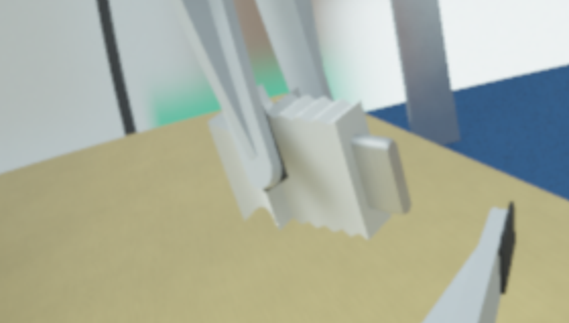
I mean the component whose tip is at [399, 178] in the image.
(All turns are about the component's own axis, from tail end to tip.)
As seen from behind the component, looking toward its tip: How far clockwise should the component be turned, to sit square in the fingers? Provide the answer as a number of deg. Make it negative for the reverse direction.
-25
